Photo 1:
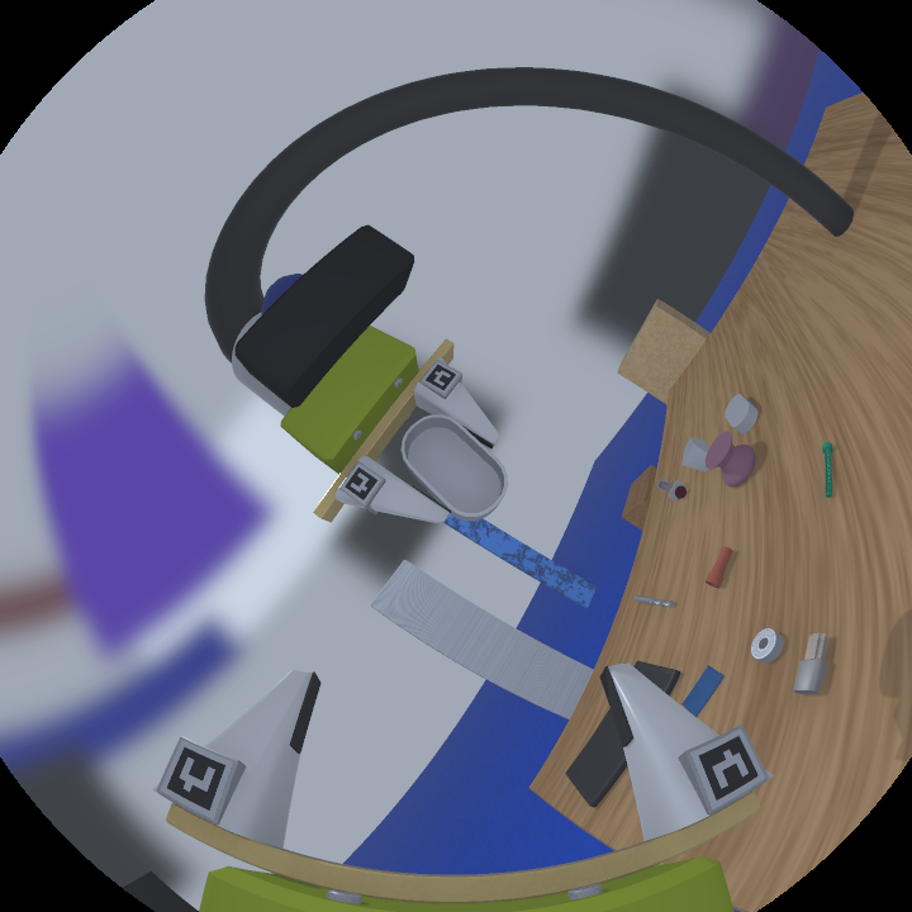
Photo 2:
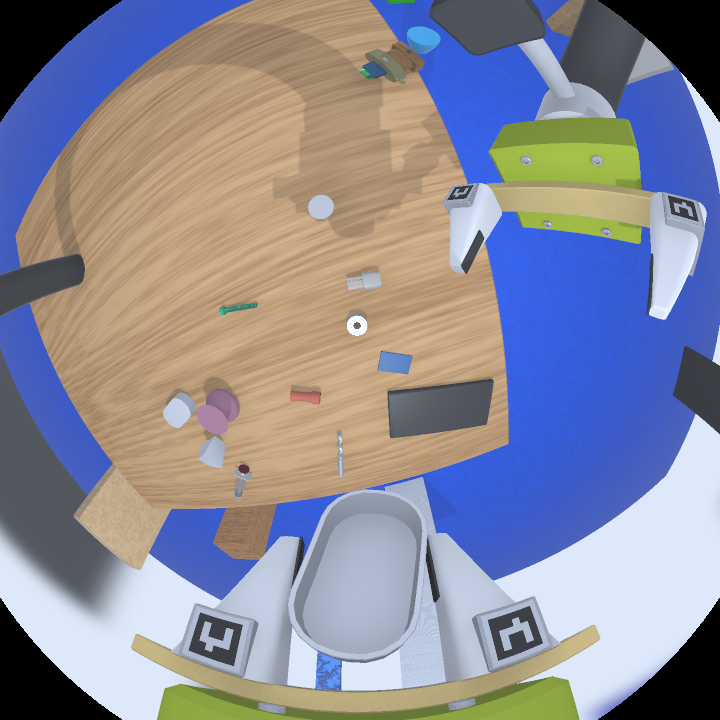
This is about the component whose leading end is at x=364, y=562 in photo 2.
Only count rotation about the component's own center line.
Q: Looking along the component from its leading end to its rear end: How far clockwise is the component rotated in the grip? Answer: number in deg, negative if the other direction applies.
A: 12.6

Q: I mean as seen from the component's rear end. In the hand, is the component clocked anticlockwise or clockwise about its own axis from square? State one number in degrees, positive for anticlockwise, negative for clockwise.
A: 12.6

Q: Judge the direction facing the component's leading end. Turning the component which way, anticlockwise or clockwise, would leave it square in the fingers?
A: Anticlockwise
